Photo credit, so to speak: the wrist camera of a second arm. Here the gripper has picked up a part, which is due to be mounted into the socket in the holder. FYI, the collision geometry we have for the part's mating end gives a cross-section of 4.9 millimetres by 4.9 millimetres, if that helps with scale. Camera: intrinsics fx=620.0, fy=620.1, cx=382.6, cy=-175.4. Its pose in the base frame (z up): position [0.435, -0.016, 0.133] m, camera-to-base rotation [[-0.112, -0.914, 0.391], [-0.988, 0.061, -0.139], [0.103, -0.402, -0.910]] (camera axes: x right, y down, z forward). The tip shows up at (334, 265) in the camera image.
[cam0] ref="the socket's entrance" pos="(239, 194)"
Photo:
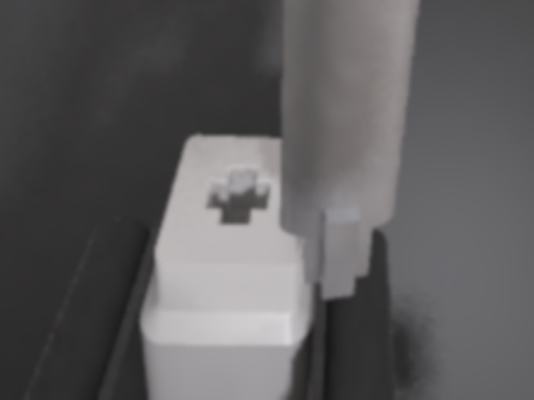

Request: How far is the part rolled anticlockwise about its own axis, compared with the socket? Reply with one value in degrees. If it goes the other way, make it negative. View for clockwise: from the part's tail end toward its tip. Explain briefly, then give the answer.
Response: Across its tip, its midline runs from (302, 269) to (365, 260)
Matched to the socket, that would run from (302, 265) to (365, 265)
So it's rolled about 8° anticlockwise
Final answer: +8
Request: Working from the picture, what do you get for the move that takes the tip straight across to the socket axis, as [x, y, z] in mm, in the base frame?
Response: [5.5, 7.6, -3.9]
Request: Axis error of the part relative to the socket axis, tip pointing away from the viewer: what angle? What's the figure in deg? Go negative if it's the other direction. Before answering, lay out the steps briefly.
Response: If it were straight, the part would be seen about 31° from end-on
It's seen about 32° from end-on
Its tail end leans 32 - 31 = 1° away from the viewer, so its tip points toward the viewer
Final answer: -1
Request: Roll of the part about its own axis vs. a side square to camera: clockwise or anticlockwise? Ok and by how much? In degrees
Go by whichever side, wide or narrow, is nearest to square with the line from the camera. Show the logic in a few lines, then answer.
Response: Across its tip, its midline runs from (302, 269) to (365, 260)
Square to the camera, that would run from (303, 263) to (365, 266)
So it's rolled about 11° anticlockwise
Final answer: anticlockwise, 11 deg
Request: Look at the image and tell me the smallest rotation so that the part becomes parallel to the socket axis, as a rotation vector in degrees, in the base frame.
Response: [1, -2, -1]
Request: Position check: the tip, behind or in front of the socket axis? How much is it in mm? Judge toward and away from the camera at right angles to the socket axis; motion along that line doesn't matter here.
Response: in front, 6.3 mm
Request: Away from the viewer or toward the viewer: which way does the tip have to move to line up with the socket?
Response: away
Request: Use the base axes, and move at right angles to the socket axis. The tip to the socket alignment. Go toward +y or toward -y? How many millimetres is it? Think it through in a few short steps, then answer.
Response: Move to the right ≈ -8.1 mm, along [-0.11, -0.99, -0.03]
Move away from the viewer ≈ 6.3 mm, along [0.74, -0.06, -0.67]
y: -8.1 × -0.99 + 6.3 × -0.06 = 7.6 mm
Final answer: +y, 7.6 mm
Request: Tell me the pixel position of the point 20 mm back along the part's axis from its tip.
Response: (348, 68)
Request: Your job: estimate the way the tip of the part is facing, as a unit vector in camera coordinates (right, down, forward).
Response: [-0.08, 0.92, 0.38]
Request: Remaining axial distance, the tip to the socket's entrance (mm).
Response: 0.2 mm
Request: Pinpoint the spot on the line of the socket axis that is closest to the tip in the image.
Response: (239, 192)
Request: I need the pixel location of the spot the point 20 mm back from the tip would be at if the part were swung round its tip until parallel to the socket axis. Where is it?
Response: (353, 75)
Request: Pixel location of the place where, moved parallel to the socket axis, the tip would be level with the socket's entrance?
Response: (334, 267)
